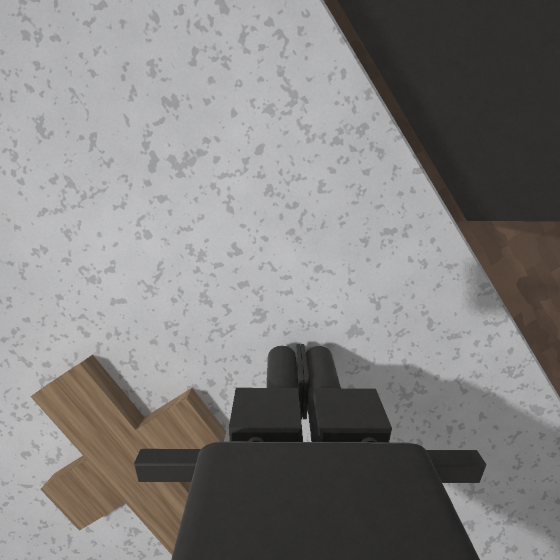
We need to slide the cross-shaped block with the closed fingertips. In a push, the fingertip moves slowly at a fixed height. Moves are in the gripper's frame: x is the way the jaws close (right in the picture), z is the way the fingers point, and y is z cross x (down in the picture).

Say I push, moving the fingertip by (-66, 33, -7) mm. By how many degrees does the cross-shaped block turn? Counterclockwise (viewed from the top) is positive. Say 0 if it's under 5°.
10

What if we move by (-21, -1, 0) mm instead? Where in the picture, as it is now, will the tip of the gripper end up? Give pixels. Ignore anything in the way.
(255, 360)

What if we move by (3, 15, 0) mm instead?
(303, 387)

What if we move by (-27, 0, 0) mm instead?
(242, 362)

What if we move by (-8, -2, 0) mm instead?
(281, 359)
